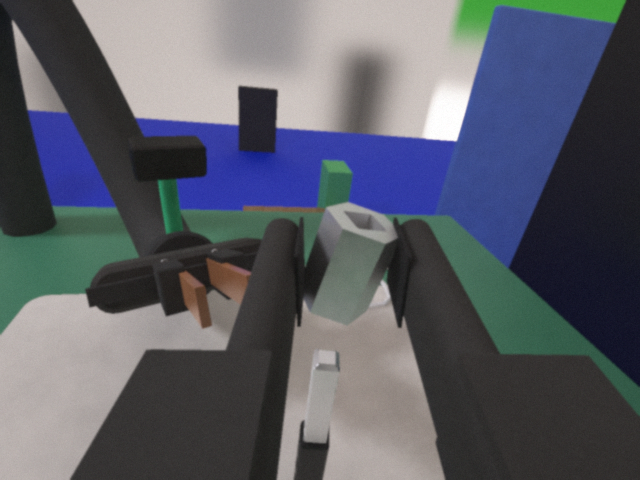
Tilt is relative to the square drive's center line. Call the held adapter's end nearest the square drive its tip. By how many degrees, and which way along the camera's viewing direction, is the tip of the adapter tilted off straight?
2° toward the camera
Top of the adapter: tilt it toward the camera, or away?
Toward
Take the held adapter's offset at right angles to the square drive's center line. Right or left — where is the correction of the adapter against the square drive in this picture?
Right
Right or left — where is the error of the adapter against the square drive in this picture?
Left
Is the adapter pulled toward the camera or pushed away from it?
pulled
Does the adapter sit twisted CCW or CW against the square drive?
It sits twisted 23° CCW.
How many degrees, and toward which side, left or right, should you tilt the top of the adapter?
11 degrees, left
